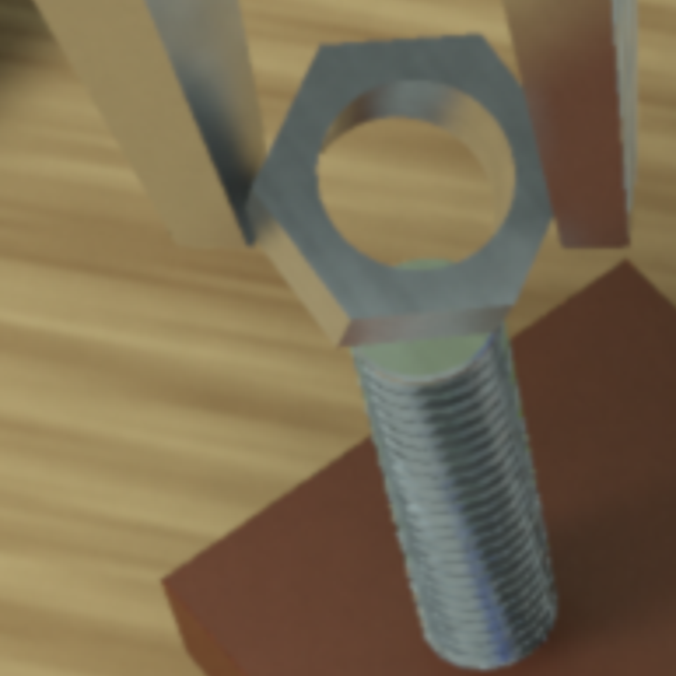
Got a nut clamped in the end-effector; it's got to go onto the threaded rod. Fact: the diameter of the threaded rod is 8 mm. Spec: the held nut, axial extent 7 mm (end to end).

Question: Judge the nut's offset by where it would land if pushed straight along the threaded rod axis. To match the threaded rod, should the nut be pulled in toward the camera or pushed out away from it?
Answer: Pushed out

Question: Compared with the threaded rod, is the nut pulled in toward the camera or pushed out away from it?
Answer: Pulled in

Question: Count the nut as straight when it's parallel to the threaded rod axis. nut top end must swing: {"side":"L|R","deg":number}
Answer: {"side":"L","deg":9}

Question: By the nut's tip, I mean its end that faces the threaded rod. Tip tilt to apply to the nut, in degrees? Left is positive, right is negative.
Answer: -9°

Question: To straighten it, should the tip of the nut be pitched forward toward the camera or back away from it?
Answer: The tip should be pitched forward toward the camera.

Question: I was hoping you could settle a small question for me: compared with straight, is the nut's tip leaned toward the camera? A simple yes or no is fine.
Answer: No
